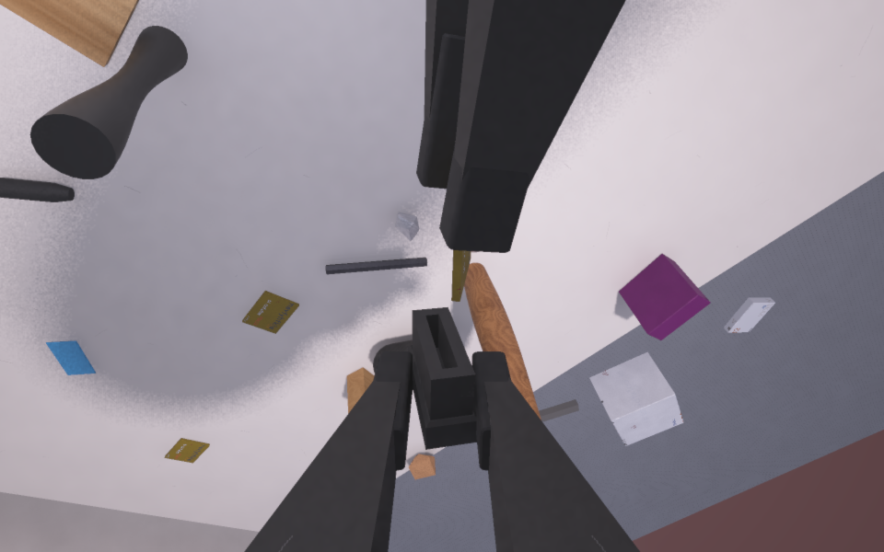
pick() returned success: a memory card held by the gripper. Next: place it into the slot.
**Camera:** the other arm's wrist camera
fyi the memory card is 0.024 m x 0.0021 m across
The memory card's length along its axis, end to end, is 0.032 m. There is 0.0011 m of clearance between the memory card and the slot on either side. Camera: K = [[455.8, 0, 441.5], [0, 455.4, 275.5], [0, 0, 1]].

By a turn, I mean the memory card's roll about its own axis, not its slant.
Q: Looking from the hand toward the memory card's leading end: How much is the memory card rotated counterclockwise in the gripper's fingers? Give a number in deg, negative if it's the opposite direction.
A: -21
